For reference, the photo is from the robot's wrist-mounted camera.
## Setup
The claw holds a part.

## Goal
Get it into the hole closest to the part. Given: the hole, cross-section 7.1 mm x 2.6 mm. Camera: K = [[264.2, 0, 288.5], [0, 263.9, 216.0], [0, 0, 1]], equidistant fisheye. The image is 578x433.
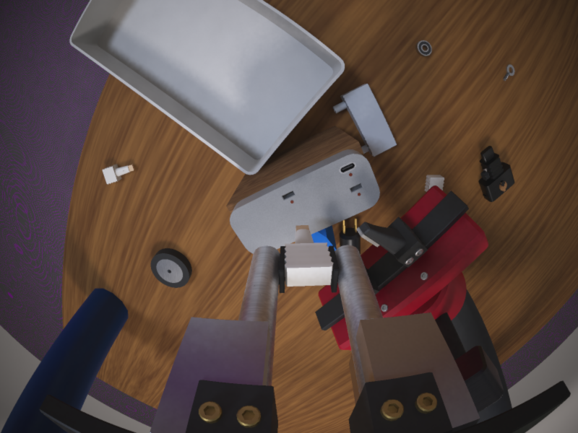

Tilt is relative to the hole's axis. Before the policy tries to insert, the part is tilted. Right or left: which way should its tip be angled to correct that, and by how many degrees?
Right, 2 degrees
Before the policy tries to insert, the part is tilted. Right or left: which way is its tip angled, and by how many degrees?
Left, 2 degrees
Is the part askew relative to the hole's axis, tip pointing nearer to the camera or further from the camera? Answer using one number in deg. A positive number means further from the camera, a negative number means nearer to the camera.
1
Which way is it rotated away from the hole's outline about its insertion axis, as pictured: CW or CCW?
CW
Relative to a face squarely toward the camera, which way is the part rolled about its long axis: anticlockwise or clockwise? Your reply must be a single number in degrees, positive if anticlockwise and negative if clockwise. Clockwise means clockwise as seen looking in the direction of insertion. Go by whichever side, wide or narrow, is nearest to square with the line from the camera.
-8
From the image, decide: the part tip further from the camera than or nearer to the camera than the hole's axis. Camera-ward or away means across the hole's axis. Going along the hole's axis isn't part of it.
further
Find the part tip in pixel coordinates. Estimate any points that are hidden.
x=302, y=227
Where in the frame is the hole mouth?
x=288, y=195
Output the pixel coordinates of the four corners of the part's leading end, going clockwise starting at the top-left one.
x=295, y=225, x=308, y=225, x=308, y=228, x=295, y=229
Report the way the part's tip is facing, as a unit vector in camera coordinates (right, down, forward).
[-0.02, -0.41, 0.91]
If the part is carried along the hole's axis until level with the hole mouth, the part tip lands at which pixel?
x=301, y=211
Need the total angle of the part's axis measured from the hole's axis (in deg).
2°
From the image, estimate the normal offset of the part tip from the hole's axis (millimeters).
12.8 mm
